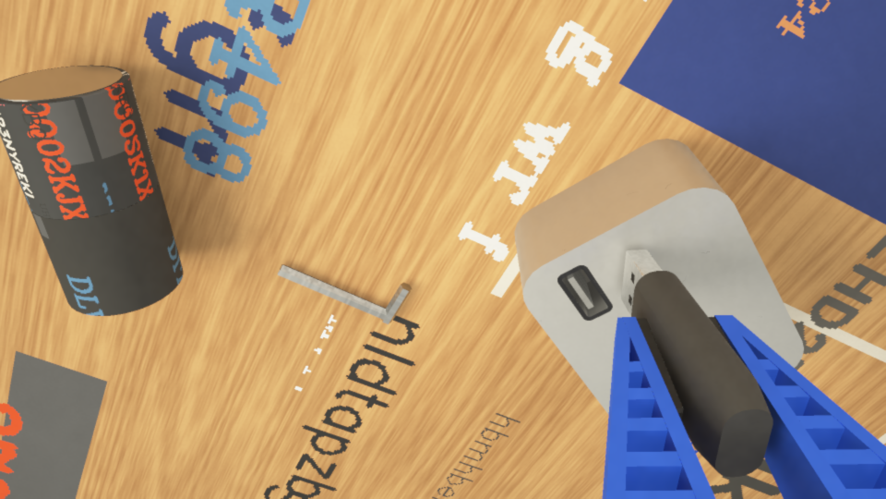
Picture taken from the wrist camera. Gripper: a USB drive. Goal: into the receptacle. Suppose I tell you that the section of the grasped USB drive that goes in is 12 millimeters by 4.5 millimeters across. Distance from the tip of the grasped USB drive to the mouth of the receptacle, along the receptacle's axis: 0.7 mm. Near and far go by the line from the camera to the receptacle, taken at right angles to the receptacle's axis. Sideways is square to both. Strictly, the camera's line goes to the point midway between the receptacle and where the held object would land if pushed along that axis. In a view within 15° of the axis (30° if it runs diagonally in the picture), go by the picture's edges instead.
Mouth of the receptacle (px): (585, 293)
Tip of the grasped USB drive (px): (633, 274)
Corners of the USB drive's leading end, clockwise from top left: (625, 249), (647, 248), (641, 297), (620, 299)
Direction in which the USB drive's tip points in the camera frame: [-0.05, -0.46, 0.89]
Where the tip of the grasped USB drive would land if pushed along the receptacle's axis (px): (632, 272)
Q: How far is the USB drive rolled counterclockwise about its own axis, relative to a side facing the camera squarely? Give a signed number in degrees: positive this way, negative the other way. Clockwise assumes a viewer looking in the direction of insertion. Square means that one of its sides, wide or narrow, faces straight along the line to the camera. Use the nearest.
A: -32.7
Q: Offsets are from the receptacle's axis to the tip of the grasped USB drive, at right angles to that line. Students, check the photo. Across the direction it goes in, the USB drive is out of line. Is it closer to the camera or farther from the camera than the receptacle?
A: Closer
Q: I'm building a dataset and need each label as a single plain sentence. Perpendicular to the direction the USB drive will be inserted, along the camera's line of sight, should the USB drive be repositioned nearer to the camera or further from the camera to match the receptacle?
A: It should be repositioned further from the camera.
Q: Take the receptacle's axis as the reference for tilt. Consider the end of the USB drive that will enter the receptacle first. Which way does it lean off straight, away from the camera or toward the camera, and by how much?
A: Away from the camera, 2.4°
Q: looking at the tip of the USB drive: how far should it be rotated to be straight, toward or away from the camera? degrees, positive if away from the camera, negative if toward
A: -2.4°
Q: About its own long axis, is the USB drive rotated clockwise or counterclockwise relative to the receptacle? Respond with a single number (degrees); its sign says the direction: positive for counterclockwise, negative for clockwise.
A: -32.1
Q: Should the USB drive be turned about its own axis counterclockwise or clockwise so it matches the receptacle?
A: Counterclockwise
